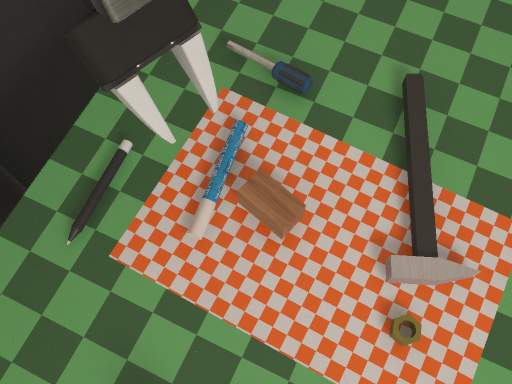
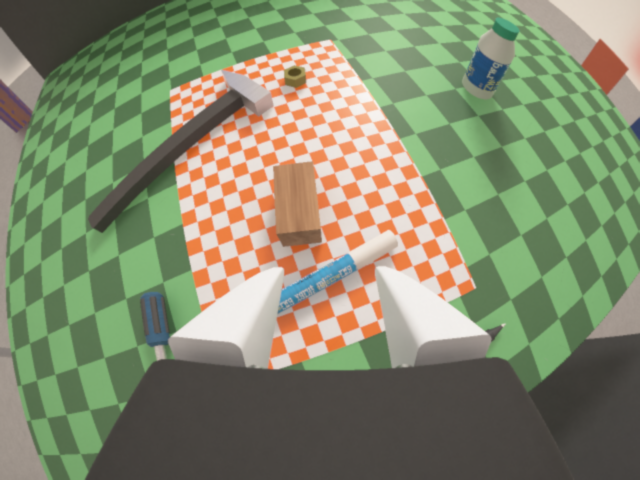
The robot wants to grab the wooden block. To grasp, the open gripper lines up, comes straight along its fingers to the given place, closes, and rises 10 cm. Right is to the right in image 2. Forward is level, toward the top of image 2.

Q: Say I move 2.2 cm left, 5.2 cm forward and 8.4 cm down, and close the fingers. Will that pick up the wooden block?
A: Yes
